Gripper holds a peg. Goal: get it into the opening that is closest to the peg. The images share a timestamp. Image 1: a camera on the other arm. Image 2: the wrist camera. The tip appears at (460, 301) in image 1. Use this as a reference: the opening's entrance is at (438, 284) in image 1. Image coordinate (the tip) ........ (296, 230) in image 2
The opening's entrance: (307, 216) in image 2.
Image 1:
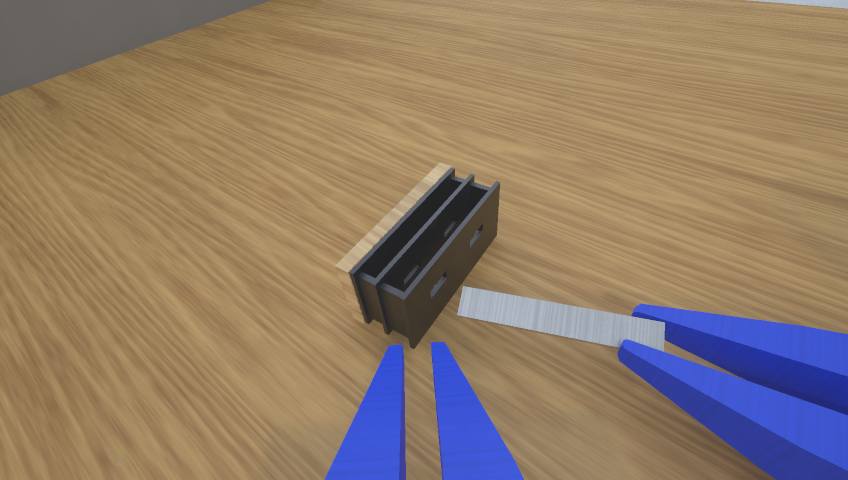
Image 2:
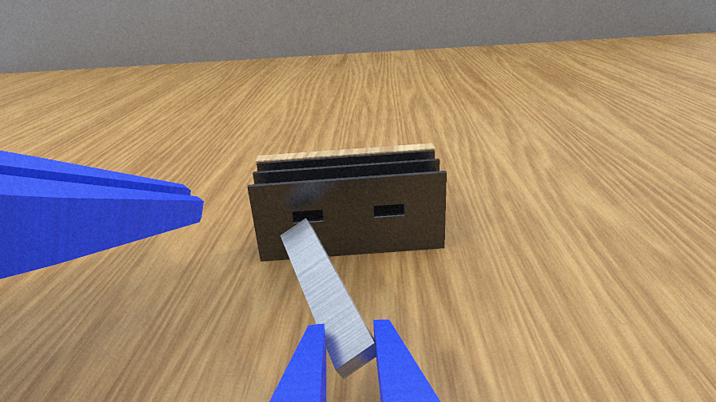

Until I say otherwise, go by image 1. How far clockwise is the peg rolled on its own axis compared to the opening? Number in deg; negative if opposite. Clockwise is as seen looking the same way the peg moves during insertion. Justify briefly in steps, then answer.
Across its tip, its midline runs from (457, 316) to (463, 287)
Matched to the opening, that would run from (457, 313) to (464, 290)
So it's rolled about 25° anticlockwise
Answer: -25
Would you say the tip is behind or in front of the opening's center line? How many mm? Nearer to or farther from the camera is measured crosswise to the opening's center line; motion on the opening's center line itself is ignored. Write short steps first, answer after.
Image 1: tip at (460, 301), opening at (438, 284)
Image 2: tip at (296, 230), opening at (307, 216)
Let g be the gap along the axis, d the offset away from image 1's camera, and s the offset downward in image 1
s ≈ 3.0 mm
In image 1 it looks 11.7 mm out along the axis: 0.93 g + 0.37 d = 11.7
In image 2 it looks -4.1 mm across the axis (right is positive): 0.7 d - 0.72 s = -4.1
Solving: g = 13.7 mm, d = -2.8 mm
Answer: in front, 2.8 mm
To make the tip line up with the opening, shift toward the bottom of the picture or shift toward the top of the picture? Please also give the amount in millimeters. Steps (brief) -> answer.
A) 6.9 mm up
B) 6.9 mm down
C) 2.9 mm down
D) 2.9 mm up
Tip at (460, 301), opening at (438, 284)
Gap along the axis ≈ 13.8 mm
Pushed straight in, it lands at (434, 289)
Its miss has a component of 6.5 px toward the bottom of the picture
Scale that way ≈ 2.21 px/mm
Offset = 6.5 / 2.21 = 2.9 mm
Answer: D
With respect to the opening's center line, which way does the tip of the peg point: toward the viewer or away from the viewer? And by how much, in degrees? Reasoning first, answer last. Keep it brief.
If it were straight, the peg would be seen about 72° from end-on
It's seen about 82° from end-on
Its tail end leans 82 - 72 = 10° away from the viewer, so its tip points toward the viewer
Answer: toward, 10°
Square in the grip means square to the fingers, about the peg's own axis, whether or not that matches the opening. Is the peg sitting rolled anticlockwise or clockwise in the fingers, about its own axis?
anticlockwise
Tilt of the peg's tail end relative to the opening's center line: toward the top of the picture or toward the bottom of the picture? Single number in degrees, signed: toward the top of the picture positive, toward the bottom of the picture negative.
14
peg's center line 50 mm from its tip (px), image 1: (582, 324)
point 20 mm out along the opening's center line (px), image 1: (477, 301)
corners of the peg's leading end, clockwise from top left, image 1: (463, 286), (464, 288), (458, 316), (457, 315)
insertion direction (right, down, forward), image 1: [-0.83, -0.34, 0.45]
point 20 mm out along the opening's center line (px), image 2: (305, 239)
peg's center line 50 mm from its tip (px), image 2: (329, 300)
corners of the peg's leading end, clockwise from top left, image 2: (280, 235), (306, 218), (311, 226), (286, 243)
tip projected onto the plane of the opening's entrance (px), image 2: (298, 215)
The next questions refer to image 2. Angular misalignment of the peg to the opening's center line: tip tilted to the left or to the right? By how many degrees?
left, 16°
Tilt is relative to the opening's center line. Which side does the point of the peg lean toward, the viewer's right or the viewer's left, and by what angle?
The viewer's left, 16°
